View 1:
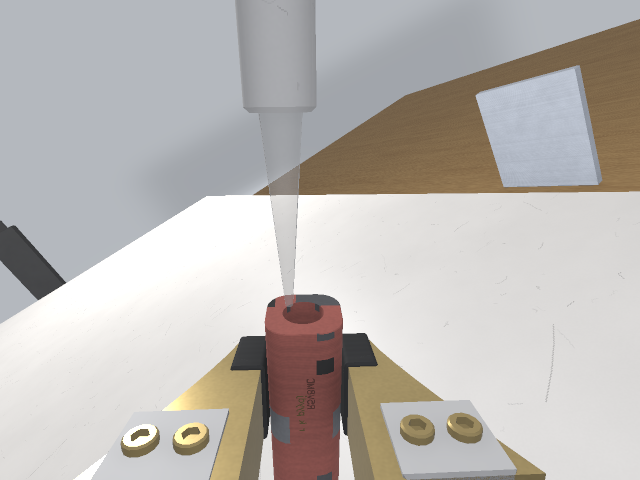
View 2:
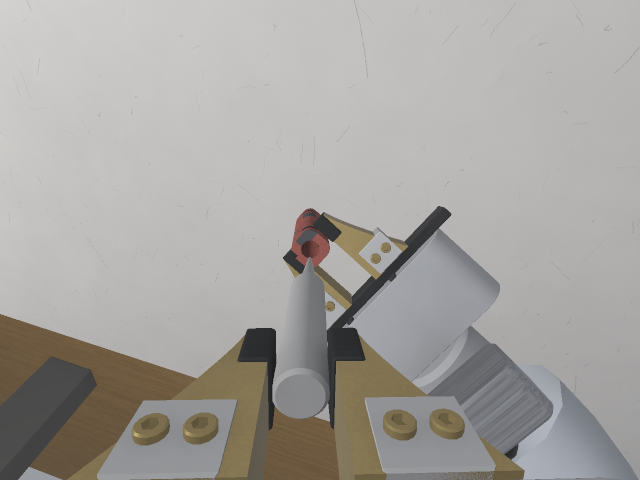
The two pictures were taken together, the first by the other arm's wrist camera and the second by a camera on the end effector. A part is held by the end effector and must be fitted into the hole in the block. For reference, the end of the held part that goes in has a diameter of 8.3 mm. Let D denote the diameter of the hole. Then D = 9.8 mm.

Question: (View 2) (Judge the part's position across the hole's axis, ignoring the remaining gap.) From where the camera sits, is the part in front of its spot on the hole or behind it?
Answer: behind
